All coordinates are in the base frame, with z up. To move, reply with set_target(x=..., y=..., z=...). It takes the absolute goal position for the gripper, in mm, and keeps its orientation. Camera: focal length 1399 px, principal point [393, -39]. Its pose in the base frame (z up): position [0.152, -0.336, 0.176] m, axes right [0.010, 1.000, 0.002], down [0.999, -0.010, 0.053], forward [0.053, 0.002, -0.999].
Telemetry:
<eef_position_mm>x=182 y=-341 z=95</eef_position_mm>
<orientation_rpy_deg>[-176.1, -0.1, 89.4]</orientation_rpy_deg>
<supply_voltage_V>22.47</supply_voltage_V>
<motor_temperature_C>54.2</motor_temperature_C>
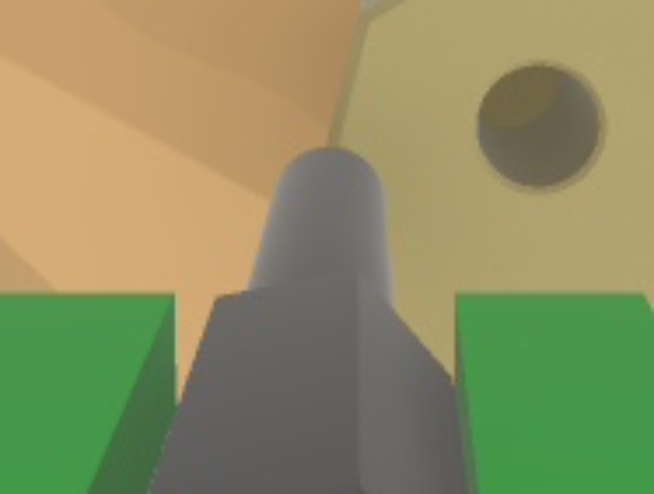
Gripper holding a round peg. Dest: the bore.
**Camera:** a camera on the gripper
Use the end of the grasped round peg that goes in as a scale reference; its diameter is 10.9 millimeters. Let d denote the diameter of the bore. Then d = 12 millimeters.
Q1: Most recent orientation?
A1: [-176.1, -0.1, 89.4]
